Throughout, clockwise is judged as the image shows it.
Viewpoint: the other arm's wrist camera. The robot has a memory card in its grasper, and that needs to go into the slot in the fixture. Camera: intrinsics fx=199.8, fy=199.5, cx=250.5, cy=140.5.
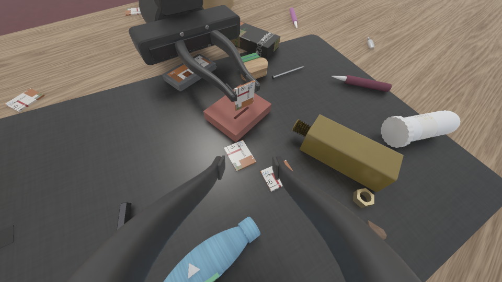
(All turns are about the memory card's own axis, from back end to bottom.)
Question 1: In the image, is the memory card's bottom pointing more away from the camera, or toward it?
away
